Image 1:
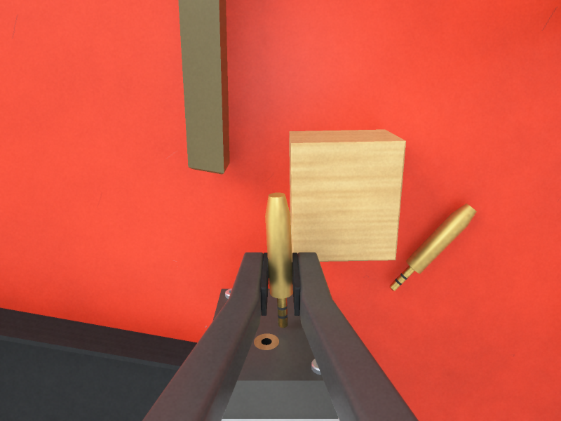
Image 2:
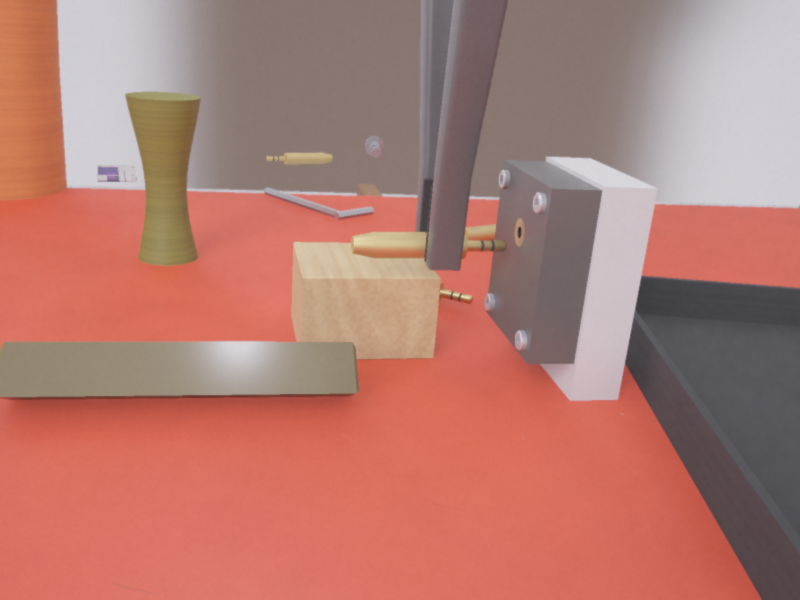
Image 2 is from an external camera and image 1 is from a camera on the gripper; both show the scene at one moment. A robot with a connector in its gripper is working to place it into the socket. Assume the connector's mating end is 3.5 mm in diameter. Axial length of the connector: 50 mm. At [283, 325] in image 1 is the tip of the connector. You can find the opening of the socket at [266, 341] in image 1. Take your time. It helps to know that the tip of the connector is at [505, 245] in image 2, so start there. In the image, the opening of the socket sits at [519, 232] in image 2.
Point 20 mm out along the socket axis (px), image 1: [265, 291]
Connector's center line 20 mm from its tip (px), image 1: [280, 277]
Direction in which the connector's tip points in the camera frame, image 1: [0.04, 0.94, 0.33]
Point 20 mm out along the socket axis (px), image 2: [457, 230]
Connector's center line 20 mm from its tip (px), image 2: [445, 245]
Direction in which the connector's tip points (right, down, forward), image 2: [0.97, -0.01, 0.24]
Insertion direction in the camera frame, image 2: [0.98, 0.00, 0.20]
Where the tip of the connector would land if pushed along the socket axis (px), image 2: [511, 246]
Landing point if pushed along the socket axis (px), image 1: [283, 330]
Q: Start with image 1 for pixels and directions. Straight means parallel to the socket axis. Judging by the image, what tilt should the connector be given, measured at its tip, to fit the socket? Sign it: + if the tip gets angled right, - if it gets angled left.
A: -3°
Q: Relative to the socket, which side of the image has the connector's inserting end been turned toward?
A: Right
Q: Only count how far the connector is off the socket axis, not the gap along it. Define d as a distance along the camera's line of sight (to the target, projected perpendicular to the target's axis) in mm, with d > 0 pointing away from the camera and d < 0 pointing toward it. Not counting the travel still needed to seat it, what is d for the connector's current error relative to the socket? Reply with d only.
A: 6.1
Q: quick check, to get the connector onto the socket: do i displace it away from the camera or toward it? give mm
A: toward the camera, 6.1 mm
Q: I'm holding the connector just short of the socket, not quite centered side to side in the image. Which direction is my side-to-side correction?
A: Leftward.
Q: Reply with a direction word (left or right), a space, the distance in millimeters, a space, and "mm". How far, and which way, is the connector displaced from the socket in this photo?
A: right 6.0 mm
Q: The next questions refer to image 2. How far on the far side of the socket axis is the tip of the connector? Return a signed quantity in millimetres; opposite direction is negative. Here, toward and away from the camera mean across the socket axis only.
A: 7.3
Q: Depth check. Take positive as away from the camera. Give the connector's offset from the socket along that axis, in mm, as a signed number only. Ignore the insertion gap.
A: +7.3
